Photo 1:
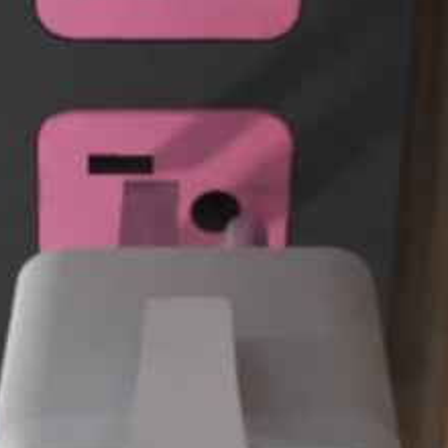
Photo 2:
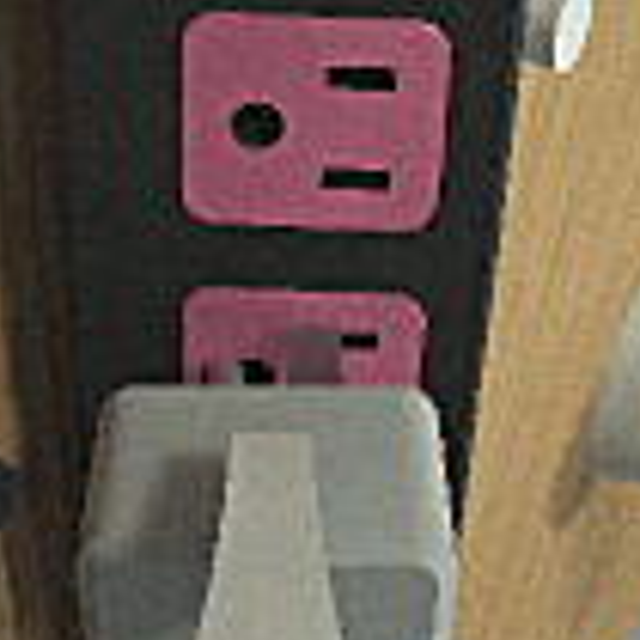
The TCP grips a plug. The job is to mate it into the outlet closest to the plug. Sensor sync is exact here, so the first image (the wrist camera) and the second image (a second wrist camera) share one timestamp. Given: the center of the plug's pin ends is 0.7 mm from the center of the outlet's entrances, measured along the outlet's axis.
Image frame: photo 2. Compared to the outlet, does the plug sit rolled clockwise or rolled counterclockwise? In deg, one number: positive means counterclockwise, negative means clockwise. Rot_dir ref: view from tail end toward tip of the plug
1.8
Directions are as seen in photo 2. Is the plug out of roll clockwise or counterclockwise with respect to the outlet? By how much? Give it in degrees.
counterclockwise, 1.8°
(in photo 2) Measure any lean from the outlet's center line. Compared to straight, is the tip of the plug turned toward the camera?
No
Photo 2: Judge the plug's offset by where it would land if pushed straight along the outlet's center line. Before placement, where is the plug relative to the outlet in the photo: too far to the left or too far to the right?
It's too far to the left.
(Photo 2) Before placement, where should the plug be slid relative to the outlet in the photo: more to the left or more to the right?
It should be slid more to the right.
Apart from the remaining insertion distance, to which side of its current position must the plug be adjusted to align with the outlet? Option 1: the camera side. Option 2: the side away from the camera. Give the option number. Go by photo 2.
2
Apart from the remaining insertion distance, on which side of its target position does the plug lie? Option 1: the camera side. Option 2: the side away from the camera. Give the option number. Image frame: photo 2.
1
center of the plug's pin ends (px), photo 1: (196, 229)
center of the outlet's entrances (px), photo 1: (164, 211)
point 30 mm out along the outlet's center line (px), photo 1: (169, 396)
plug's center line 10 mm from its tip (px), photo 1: (196, 287)
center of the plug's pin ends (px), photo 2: (270, 370)
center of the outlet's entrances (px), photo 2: (300, 380)
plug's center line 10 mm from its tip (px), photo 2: (269, 423)
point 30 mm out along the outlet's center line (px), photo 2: (292, 559)
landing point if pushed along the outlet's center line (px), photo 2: (270, 366)
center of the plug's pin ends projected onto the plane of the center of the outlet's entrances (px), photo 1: (196, 225)
